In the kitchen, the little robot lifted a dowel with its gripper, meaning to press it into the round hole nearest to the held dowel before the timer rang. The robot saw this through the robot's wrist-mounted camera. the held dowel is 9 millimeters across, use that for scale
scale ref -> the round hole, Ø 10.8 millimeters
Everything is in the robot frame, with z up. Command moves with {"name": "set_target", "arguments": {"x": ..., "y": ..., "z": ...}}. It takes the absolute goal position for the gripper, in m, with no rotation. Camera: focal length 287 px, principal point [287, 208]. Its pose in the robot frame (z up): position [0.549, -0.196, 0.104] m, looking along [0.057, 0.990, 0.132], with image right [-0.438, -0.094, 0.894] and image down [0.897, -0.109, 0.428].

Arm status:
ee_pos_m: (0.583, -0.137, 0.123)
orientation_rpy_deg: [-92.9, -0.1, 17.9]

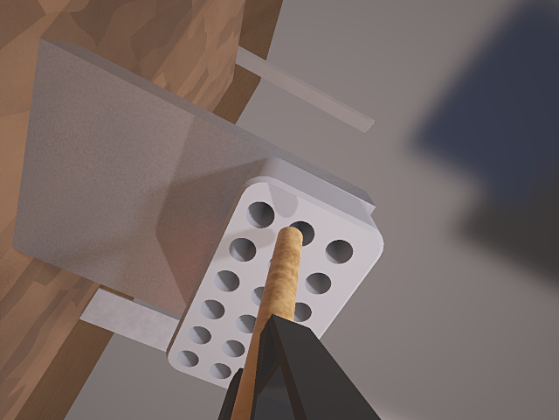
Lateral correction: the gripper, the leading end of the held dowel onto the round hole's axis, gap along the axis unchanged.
{"name": "set_target", "arguments": {"x": 0.583, "y": -0.137, "z": 0.127}}
